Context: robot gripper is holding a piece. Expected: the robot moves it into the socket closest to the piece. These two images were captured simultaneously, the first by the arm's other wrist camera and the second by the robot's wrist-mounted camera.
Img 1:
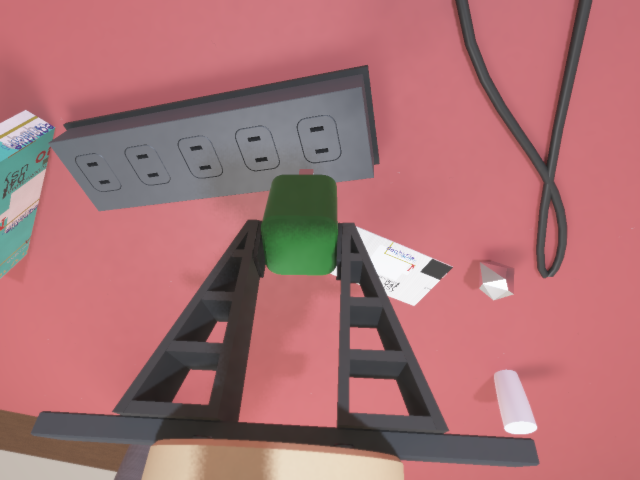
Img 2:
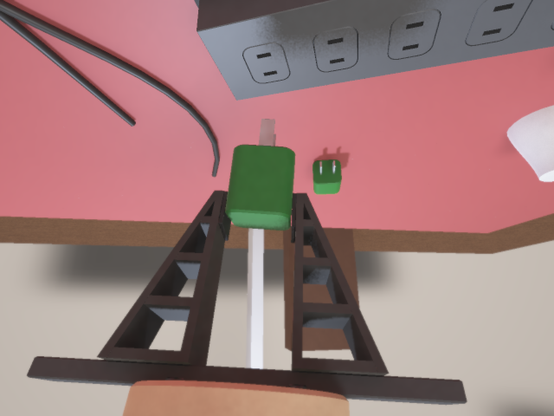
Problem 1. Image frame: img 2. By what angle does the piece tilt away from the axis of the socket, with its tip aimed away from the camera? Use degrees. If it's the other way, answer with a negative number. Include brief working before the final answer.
If it were straight, the piece would be seen about 57° from end-on
It's seen about 59° from end-on
Its tail end leans 59 - 57 = 2° away from the camera, so its tip points towards the camera
=> -2

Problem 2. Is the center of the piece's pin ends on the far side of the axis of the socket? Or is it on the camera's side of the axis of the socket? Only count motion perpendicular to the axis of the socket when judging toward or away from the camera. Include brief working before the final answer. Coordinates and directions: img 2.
Img 2: tip at (269, 126), socket at (267, 64)
Img 1: tip at (307, 182), socket at (319, 140)
Let g be the gap along the axis, d the offset away from img 2's camera, and s the offset to the right in img 2
s ≈ 1.0 mm
In img 2 it looks 26.9 mm out along the axis: 0.73 g + 0.69 d = 26.9
In img 1 it looks 19.7 mm out along the axis: 0.44 g - 0.88 d + 0.17 s = 19.7
Solving: g = 39.3 mm, d = -2.6 mm
=> camera's side

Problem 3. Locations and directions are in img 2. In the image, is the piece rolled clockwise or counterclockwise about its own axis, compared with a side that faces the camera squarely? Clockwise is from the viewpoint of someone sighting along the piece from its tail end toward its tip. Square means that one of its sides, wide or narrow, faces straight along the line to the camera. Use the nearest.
counterclockwise

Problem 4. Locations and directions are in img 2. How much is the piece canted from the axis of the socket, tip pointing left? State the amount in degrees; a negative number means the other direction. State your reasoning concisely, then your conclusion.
Tip at (269, 126)
30 mm back along its center line: (263, 185)
If it were straight, that would be at (269, 185)
The difference has a component of 6.0 px left
At about 2.24 px/mm, that's 6.0 / 2.24 = 2.7 mm
Its tail end leans asin(2.7 / 30) = 5° that way, so its tip points right
=> -5

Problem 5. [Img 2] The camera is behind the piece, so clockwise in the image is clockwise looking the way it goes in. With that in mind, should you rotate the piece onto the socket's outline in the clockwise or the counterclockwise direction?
Rotate it in the counterclockwise direction.

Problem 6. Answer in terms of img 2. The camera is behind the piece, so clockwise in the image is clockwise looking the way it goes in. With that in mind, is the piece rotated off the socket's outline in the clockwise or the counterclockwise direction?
It's rotated off in the clockwise direction.
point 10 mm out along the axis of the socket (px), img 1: (317, 148)
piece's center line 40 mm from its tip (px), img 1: (301, 236)
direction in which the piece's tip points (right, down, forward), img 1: [0.02, -0.64, 0.77]
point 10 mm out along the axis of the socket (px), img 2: (267, 80)
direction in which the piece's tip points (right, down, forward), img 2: [0.08, -0.95, 0.29]
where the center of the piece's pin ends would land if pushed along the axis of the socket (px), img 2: (269, 61)
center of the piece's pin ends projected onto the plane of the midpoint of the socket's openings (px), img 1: (317, 144)
